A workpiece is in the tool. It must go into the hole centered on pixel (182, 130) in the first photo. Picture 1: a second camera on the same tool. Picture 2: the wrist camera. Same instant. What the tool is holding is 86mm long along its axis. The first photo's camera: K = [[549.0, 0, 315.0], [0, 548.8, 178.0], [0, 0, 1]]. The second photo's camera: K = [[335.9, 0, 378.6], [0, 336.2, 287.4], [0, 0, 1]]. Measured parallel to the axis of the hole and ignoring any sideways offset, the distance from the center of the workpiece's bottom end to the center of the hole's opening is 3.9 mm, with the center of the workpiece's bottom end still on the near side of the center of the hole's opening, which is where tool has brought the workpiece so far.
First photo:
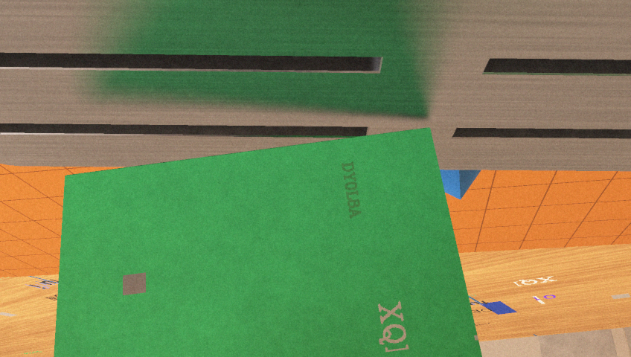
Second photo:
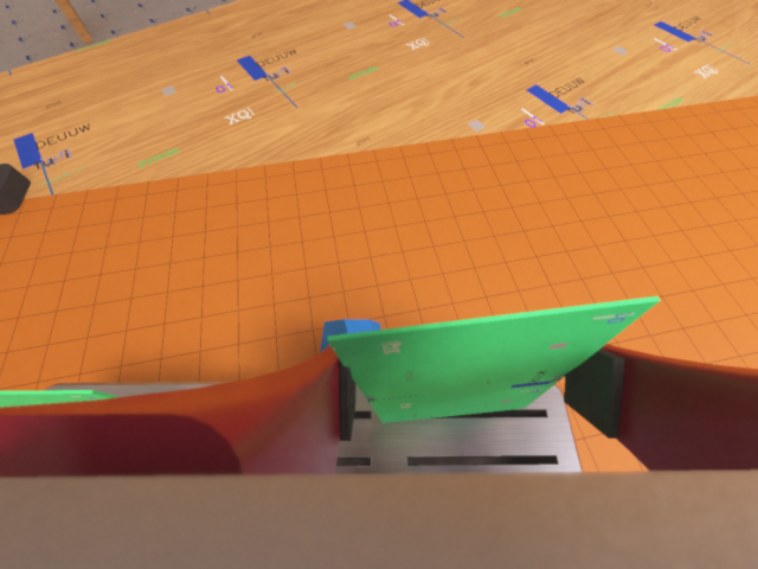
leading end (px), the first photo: [247, 151]
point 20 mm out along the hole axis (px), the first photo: [166, 257]
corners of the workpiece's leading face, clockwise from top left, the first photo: [74, 173], [420, 127], [419, 130], [77, 175]
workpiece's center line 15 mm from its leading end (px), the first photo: [255, 250]
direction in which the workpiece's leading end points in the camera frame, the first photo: [-0.12, -0.92, 0.38]
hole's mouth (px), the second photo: [476, 413]
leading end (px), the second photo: [452, 414]
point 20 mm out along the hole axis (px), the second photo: [491, 406]
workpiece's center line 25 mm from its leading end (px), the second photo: [457, 400]
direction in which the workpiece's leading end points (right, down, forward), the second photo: [0.12, 0.51, 0.85]
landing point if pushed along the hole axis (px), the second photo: [450, 415]
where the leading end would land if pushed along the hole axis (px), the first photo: [249, 128]
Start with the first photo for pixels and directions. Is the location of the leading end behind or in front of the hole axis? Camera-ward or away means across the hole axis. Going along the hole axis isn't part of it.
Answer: in front
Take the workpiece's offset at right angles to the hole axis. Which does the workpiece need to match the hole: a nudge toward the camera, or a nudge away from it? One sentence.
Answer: It needs a nudge away from the camera.
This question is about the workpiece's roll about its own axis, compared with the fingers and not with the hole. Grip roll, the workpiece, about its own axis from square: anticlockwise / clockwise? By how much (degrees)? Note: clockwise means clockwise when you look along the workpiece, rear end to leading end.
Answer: 4.0° anticlockwise
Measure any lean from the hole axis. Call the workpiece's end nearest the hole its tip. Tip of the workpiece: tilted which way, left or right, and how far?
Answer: 7.5° to the left
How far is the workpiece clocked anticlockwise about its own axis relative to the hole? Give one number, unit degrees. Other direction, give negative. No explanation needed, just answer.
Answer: 4.2
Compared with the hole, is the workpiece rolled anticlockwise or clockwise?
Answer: anticlockwise
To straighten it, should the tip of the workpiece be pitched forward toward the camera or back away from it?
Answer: The tip should be pitched back away from the camera.
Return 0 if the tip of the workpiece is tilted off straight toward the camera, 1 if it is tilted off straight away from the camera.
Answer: 0
